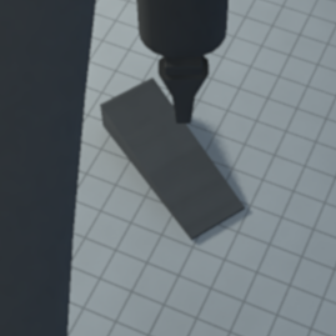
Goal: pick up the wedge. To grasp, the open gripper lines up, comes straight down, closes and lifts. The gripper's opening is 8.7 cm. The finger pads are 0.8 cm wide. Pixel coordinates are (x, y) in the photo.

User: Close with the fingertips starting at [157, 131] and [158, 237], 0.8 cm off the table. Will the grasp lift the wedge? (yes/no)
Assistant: no
